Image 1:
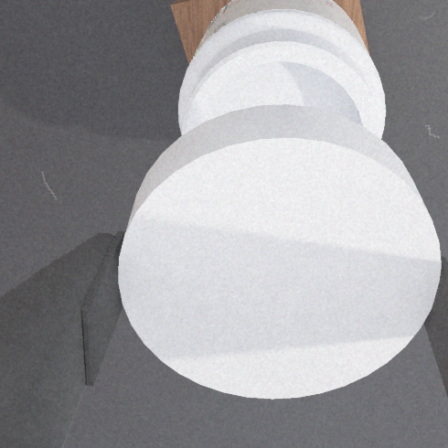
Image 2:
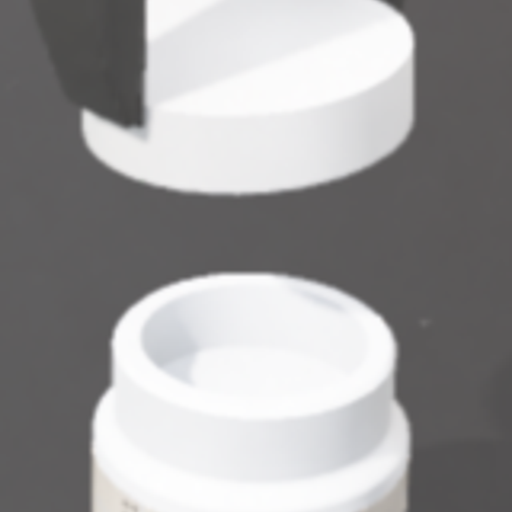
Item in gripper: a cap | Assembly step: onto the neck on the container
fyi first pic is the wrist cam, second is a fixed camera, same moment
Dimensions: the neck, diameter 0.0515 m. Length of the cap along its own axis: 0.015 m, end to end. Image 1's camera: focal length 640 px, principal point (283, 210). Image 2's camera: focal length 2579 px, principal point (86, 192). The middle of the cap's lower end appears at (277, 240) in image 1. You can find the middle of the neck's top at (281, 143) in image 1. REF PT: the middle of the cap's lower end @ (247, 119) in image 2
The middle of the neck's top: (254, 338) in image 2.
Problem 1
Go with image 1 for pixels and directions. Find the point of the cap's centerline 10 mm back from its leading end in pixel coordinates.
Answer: (280, 269)

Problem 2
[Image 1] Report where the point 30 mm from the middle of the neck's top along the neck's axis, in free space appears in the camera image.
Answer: (281, 195)

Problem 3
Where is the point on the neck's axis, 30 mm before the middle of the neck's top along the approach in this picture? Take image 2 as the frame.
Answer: (259, 192)

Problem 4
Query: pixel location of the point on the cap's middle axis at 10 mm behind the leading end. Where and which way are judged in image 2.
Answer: (245, 67)

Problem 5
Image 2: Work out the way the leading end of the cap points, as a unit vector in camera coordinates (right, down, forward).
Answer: [0.07, 0.89, 0.45]

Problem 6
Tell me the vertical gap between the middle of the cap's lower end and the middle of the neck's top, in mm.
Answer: 42.8 mm

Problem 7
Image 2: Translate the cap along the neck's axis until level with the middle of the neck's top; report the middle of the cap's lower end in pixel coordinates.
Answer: (241, 330)

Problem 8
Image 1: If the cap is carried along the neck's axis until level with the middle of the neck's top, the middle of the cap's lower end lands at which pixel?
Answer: (278, 156)

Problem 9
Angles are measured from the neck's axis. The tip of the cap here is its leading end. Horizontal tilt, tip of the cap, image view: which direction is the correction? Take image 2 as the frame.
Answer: Left

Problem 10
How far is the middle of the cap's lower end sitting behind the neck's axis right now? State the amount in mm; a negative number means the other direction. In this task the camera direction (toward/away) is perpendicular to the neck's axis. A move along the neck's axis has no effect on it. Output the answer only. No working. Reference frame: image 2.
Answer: 2.9

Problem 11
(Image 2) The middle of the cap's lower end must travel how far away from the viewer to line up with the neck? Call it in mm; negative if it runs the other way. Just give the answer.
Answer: -2.9
